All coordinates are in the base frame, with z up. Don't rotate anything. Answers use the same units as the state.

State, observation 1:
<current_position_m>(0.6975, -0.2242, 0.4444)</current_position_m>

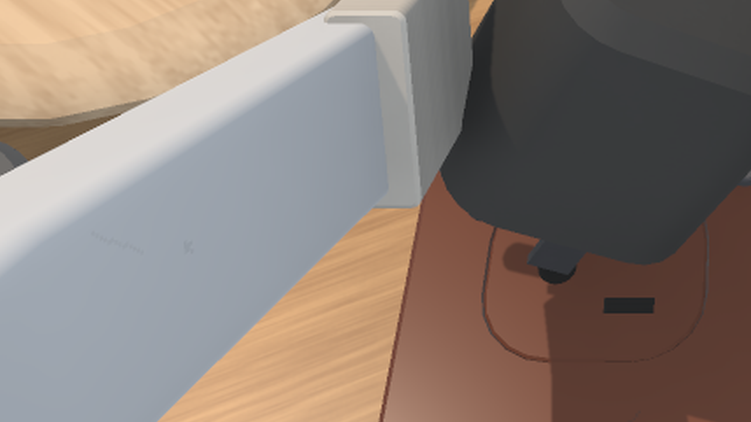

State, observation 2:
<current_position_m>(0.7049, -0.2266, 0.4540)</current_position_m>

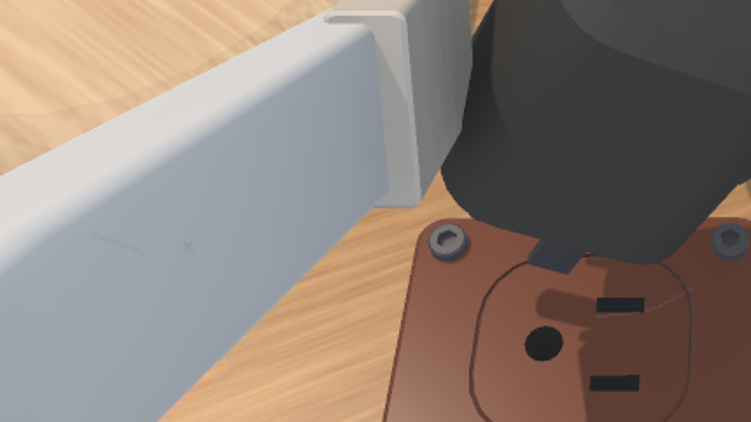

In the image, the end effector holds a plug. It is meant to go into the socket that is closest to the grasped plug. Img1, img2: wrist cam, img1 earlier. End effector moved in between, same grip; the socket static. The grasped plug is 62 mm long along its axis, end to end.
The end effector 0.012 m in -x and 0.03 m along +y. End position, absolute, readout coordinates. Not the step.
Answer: (0.6929, -0.1966, 0.4540)
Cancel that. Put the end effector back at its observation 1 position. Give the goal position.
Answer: (0.6975, -0.2242, 0.4444)
